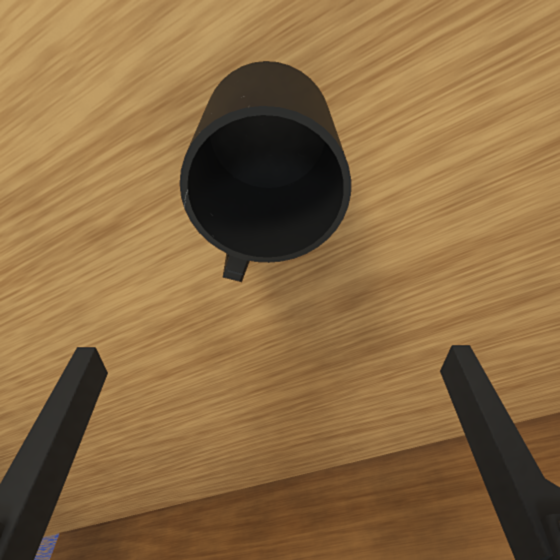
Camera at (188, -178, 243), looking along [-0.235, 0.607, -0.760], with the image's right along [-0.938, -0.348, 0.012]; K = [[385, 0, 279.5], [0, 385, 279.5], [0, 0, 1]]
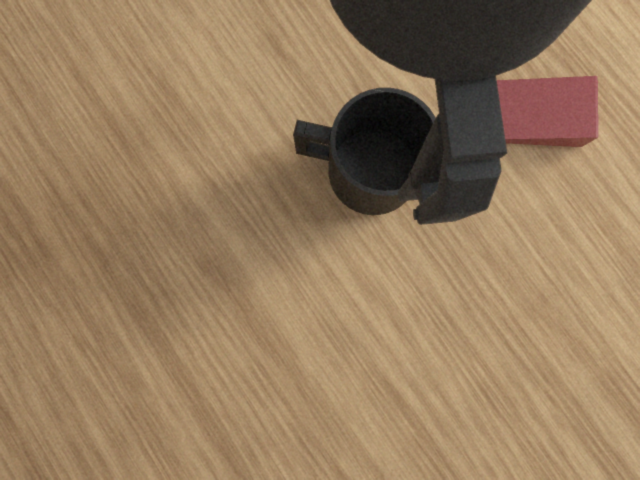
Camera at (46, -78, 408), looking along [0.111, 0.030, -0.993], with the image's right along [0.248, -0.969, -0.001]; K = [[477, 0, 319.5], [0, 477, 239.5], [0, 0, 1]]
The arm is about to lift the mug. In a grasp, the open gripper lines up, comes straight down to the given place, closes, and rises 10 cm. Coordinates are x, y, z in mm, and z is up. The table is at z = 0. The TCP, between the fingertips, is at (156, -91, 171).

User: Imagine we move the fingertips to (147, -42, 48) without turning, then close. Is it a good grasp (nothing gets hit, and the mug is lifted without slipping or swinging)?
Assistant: Yes.

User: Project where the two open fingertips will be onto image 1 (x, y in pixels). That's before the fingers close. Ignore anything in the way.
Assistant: (178, 250) and (342, 250)

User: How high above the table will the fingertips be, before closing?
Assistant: 48 mm

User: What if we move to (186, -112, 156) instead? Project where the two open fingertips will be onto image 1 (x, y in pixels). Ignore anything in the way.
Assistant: (12, 247) and (381, 246)

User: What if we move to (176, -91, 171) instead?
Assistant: (28, 346) and (386, 344)

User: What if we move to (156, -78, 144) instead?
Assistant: (124, 323) and (399, 322)
